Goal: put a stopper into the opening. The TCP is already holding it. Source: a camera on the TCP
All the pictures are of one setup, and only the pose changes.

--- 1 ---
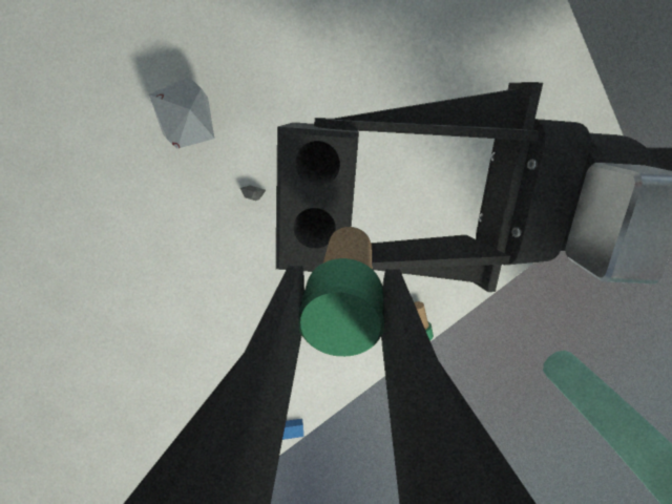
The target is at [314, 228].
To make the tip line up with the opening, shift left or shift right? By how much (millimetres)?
13.9 mm left

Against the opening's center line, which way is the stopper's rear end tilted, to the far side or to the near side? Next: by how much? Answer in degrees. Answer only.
8° to the far side

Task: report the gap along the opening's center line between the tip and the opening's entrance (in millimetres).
15.6

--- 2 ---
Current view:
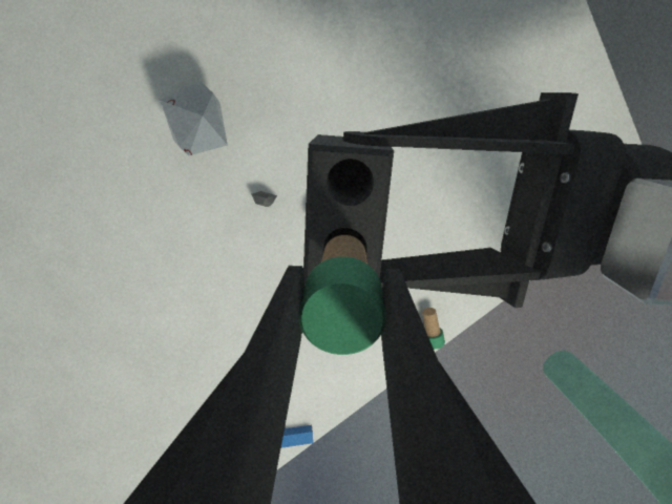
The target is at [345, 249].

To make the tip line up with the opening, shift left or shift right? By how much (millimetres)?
0.0 mm

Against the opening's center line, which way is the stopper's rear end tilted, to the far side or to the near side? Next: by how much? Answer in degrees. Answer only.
0°

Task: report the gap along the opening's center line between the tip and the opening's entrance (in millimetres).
6.2
